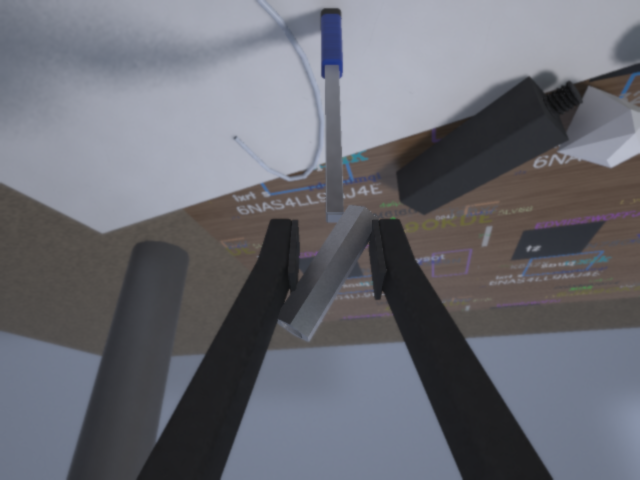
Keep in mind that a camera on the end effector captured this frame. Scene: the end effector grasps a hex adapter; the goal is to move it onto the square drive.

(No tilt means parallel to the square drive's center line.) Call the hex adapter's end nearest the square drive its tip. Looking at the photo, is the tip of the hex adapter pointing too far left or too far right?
It's pointing too far right.

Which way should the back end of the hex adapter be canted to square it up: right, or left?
It should be canted right.

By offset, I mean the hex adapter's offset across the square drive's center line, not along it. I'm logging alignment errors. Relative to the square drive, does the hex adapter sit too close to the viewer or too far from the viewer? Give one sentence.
It sits too close to the viewer.

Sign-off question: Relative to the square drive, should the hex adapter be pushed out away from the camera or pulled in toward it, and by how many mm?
Out away from the camera, 5 mm
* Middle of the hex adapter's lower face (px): (363, 216)
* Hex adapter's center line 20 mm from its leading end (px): (334, 263)
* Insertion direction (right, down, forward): [0.00, -0.89, 0.46]
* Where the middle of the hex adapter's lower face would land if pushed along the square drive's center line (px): (362, 209)
